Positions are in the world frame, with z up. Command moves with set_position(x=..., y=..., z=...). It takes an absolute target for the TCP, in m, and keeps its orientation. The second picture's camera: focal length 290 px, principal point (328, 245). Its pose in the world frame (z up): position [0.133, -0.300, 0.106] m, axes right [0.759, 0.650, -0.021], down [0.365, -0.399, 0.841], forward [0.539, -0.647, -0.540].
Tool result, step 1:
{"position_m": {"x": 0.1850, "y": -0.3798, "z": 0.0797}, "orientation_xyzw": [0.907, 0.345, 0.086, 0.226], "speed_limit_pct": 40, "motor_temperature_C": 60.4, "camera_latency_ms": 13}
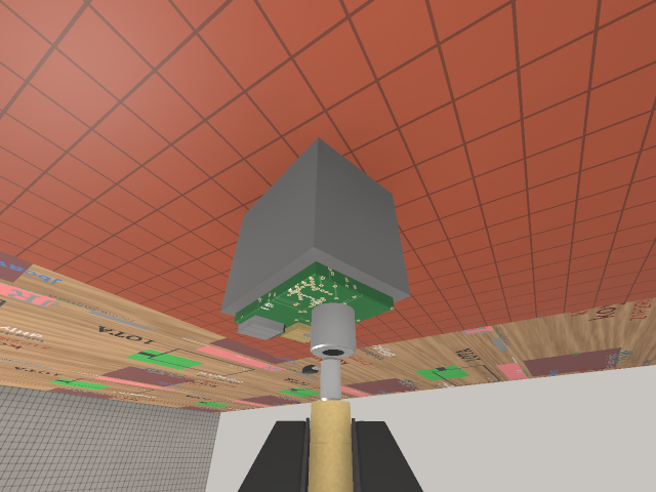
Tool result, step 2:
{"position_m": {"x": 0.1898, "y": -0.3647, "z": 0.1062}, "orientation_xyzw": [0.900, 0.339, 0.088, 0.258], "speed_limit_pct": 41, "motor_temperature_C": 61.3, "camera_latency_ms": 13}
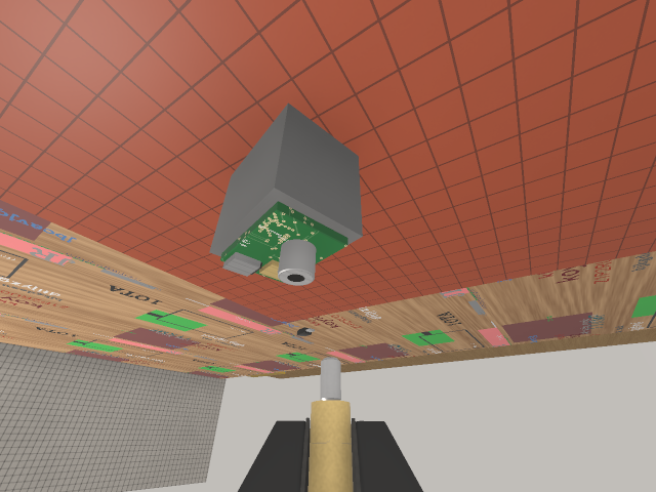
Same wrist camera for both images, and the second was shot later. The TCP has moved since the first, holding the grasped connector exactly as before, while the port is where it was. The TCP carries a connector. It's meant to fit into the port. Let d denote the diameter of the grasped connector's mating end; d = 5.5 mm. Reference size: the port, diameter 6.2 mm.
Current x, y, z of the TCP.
{"x": 0.1898, "y": -0.3647, "z": 0.1062}
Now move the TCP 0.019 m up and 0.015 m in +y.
set_position(x=0.1898, y=-0.3497, z=0.1252)
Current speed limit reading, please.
41%
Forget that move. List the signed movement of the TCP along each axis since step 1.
{"x": 0.0048, "y": 0.0151, "z": 0.0265}
